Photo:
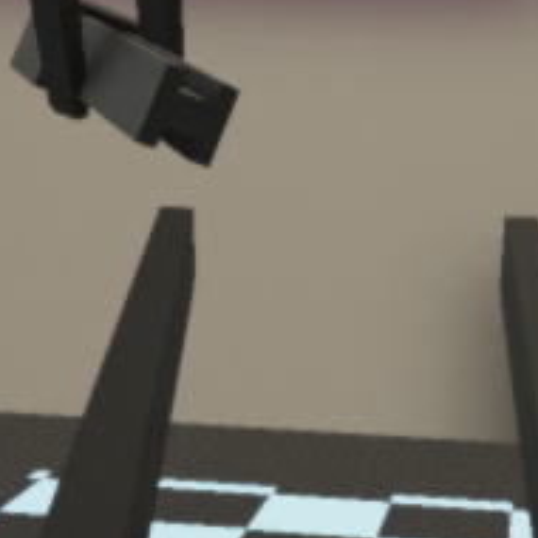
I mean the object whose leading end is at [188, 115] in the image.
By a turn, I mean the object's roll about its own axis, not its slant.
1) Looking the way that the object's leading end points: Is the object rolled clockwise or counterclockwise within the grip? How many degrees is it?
counterclockwise, 32°
